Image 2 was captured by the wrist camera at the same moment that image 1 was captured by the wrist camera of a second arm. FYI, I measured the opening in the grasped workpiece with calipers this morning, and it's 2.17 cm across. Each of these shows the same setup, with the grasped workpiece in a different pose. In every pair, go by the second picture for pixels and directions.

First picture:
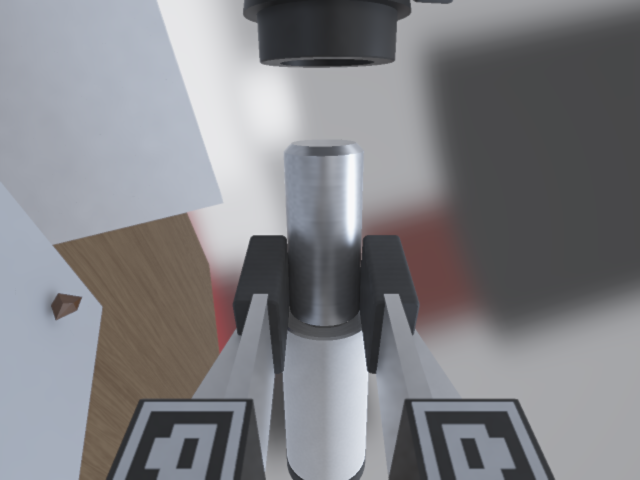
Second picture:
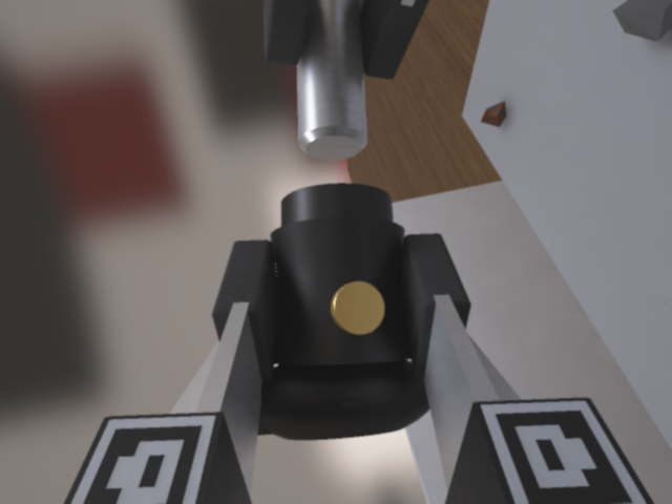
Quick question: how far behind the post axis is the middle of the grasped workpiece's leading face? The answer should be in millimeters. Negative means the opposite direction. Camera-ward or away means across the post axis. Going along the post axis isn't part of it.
-4.4
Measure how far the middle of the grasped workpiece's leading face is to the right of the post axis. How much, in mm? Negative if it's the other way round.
0.2
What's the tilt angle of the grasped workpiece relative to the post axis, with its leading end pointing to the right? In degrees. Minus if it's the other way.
0

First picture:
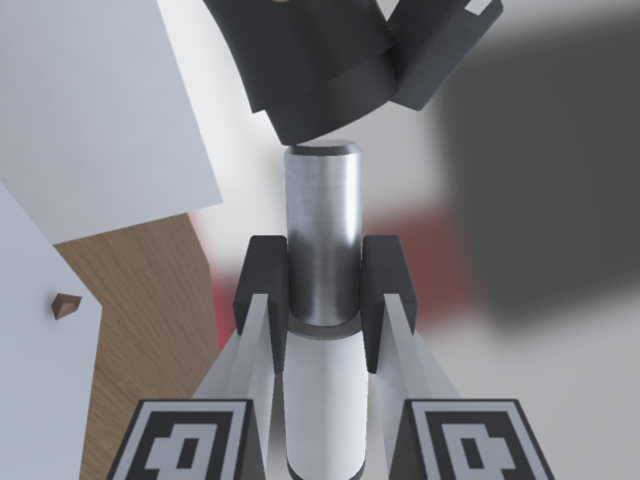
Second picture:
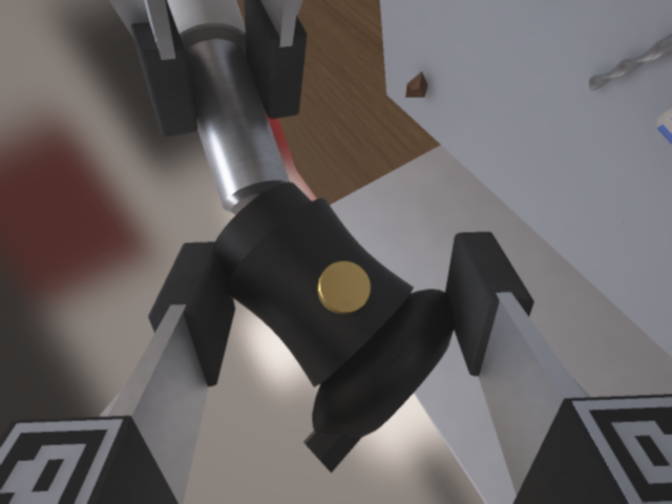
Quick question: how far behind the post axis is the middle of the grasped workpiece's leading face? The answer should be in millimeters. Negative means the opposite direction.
-4.1
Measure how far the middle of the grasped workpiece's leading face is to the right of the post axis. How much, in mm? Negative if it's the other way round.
-3.0
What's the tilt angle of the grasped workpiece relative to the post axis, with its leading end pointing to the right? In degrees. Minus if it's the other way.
-25

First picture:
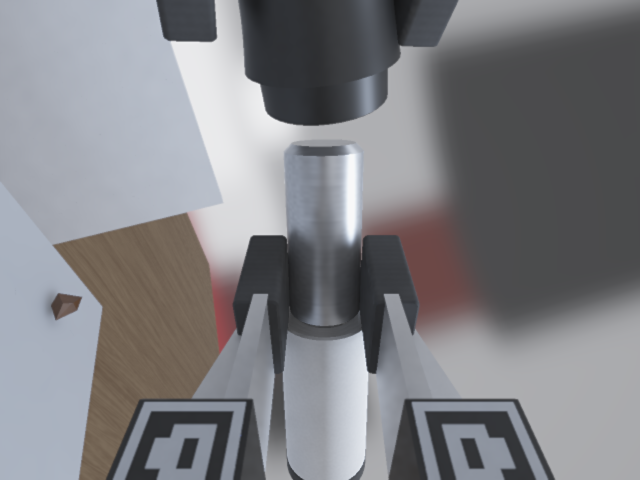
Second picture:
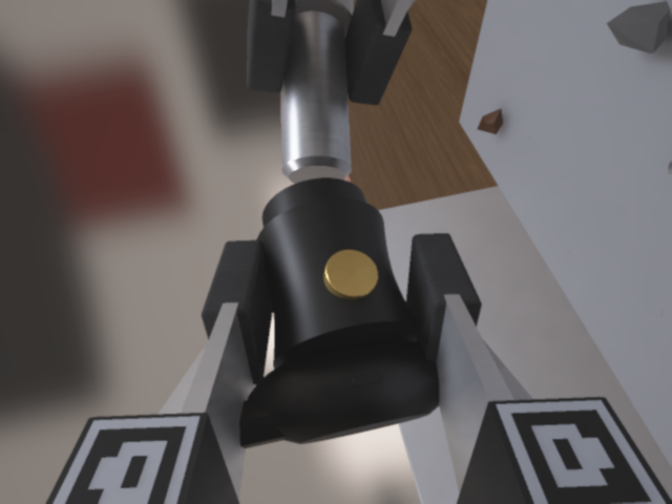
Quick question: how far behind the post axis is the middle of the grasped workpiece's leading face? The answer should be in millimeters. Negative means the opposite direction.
1.6
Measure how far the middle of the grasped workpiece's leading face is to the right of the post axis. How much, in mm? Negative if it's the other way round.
-1.0
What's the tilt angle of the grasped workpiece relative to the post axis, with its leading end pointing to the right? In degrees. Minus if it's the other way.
-10
